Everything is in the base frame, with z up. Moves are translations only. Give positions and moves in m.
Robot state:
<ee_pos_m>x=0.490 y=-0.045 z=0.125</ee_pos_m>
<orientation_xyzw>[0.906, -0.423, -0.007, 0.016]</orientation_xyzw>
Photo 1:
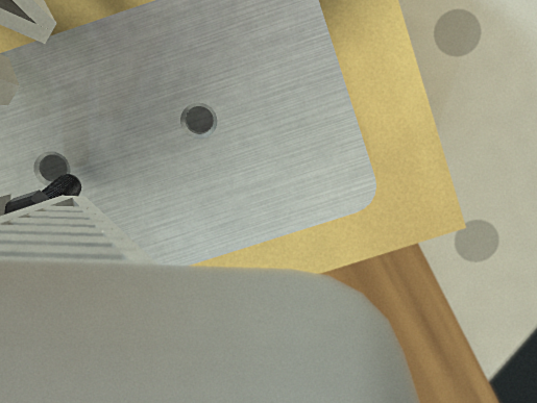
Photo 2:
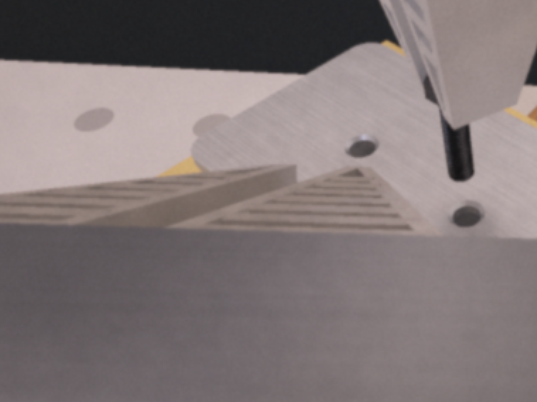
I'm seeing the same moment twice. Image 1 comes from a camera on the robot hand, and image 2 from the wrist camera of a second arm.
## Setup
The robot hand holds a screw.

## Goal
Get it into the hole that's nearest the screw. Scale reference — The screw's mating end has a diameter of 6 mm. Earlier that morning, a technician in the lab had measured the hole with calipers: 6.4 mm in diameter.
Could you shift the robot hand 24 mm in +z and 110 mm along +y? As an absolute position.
x=0.490 y=0.065 z=0.149
